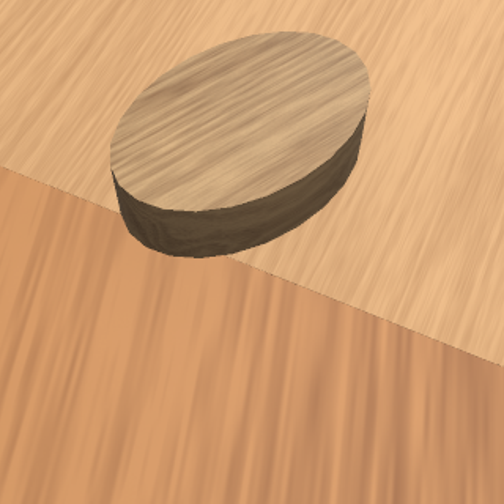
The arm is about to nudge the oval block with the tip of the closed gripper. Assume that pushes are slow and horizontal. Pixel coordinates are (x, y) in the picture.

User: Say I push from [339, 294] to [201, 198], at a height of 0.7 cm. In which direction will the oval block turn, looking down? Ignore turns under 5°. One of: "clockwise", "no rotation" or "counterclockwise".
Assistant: clockwise
